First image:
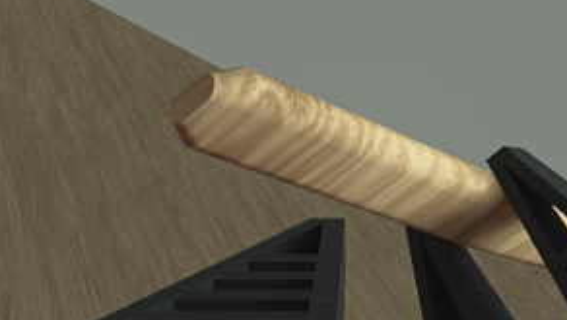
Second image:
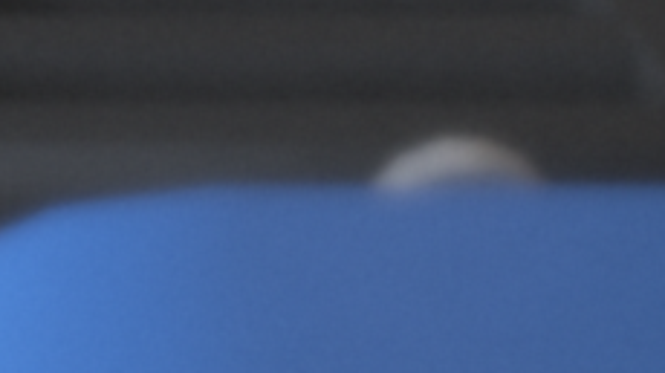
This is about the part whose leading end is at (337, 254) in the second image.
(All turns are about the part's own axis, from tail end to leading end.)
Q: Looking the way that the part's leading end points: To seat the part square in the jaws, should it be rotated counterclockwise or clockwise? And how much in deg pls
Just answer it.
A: 5 degrees clockwise
